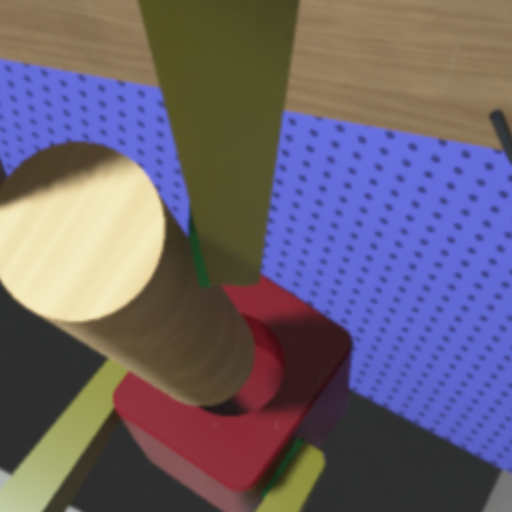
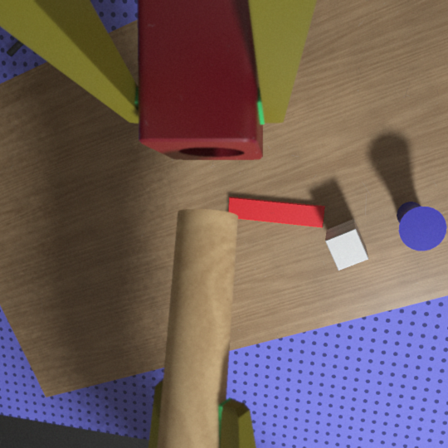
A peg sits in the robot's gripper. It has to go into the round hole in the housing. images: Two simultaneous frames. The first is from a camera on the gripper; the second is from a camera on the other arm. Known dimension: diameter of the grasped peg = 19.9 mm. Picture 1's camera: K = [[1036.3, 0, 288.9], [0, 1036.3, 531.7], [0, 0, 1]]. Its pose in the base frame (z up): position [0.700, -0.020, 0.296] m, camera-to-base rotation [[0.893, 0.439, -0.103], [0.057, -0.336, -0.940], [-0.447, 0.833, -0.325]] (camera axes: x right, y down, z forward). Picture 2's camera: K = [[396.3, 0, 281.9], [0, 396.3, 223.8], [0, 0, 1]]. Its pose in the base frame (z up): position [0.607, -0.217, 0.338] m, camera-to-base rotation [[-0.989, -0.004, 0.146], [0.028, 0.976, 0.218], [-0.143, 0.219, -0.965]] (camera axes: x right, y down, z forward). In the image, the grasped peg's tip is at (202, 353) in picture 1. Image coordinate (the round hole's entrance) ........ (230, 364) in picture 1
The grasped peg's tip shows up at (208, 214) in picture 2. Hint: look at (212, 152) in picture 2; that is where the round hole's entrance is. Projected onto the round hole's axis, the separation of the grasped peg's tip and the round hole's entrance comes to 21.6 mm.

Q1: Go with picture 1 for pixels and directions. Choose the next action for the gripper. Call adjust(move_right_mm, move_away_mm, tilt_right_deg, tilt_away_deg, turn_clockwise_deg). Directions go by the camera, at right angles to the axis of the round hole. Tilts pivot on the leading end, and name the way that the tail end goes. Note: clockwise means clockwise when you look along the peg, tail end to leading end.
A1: adjust(4.7, 4.1, 6, 9, 0)
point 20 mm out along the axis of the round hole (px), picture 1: (221, 329)
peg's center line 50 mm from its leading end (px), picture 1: (138, 291)
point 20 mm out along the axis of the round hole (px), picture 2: (212, 209)
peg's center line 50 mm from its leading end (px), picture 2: (196, 370)
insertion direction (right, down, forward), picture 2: [0.00, -1.00, -0.03]
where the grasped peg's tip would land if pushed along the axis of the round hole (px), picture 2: (207, 149)
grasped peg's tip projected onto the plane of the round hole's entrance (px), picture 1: (214, 388)
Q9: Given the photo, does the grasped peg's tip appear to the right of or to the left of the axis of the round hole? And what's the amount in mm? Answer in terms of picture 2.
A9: left, 1.4 mm
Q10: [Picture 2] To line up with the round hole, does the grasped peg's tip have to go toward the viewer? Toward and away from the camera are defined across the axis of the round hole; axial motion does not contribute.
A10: no
